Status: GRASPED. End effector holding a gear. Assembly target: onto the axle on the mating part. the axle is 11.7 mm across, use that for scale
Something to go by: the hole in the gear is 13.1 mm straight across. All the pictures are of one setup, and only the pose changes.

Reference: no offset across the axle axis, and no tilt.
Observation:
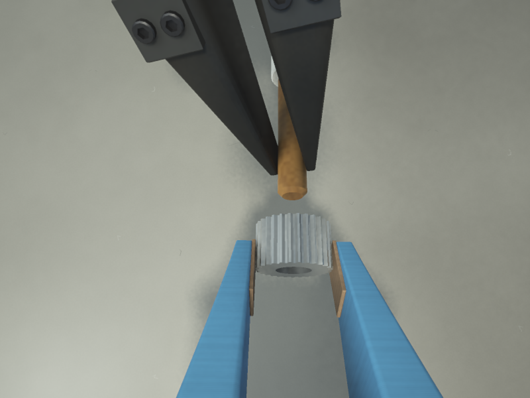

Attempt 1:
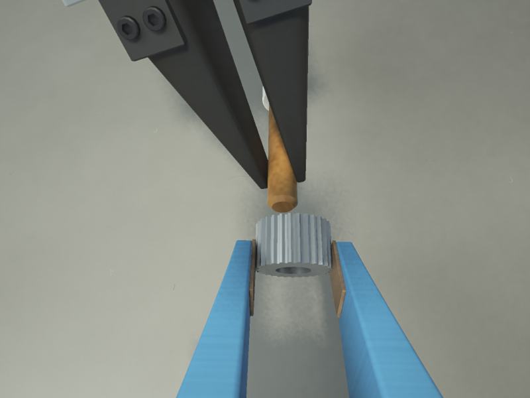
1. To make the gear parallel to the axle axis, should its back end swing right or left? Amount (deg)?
Right, 1°
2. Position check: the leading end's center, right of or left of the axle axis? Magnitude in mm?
Right, 3.8 mm
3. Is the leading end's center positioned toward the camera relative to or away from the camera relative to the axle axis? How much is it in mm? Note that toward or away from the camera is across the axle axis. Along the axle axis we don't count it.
Away, 3.5 mm

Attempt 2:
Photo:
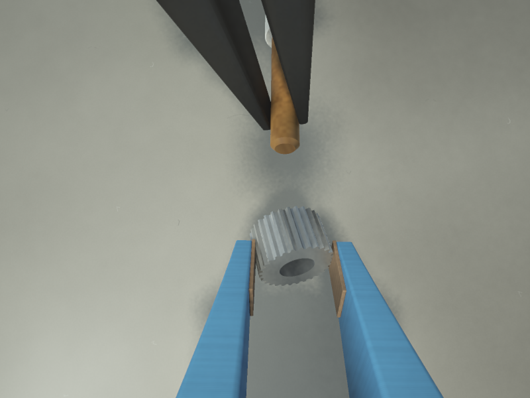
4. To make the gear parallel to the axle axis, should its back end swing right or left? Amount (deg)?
Left, 14°
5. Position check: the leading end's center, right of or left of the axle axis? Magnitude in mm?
Left, 0.2 mm
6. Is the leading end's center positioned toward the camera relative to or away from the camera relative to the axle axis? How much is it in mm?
Away, 9.4 mm

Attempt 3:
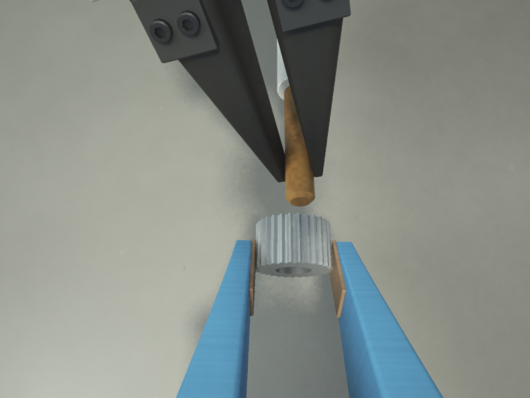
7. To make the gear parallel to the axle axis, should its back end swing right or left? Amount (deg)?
Right, 1°
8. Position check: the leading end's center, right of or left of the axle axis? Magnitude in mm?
Left, 3.2 mm
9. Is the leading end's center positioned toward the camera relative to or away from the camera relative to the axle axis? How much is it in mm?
Toward, 0.4 mm

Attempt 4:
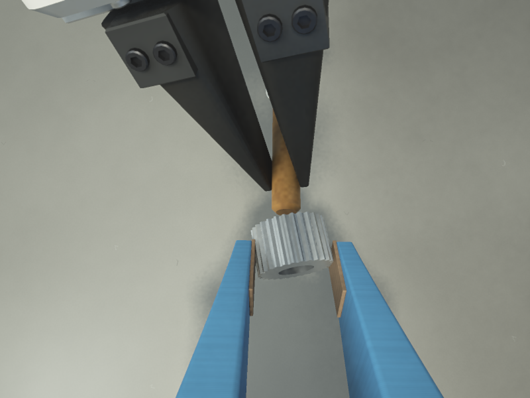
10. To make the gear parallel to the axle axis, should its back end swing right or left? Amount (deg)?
Left, 11°
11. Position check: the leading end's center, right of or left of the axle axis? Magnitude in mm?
Right, 0.3 mm
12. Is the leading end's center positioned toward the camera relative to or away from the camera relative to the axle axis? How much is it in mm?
Toward, 4.1 mm

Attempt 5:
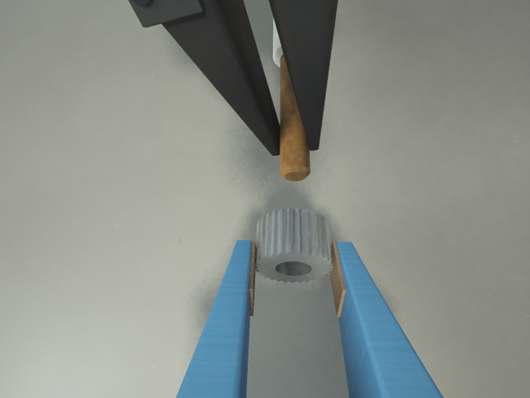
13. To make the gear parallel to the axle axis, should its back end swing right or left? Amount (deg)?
Right, 1°
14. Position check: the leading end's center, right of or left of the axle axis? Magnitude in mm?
Left, 1.1 mm
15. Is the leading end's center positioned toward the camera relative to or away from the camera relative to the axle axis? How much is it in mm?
Away, 9.0 mm

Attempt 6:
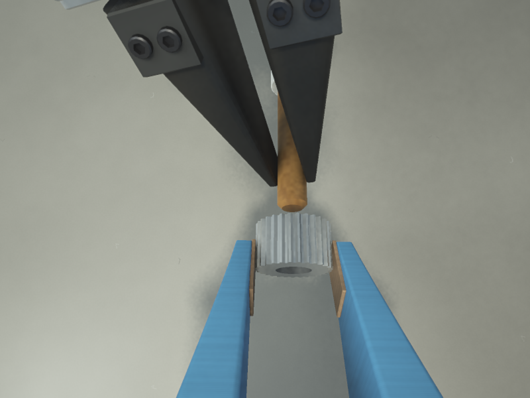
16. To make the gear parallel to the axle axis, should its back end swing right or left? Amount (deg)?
0°
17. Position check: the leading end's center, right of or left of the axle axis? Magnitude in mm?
Right, 0.1 mm
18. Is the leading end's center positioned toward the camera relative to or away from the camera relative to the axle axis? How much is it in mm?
Away, 0.1 mm

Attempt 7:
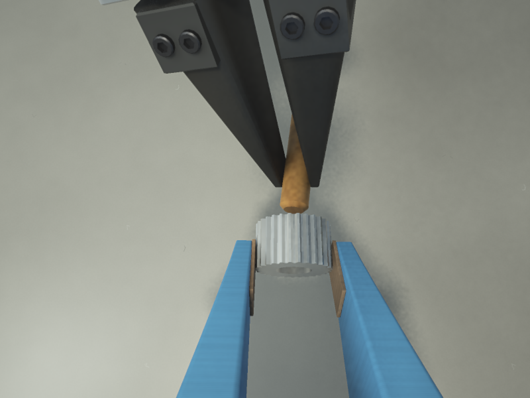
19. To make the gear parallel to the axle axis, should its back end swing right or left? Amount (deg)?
Left, 7°
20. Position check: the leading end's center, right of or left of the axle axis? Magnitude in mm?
Right, 0.4 mm
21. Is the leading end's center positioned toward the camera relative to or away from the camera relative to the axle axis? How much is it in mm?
Toward, 5.5 mm
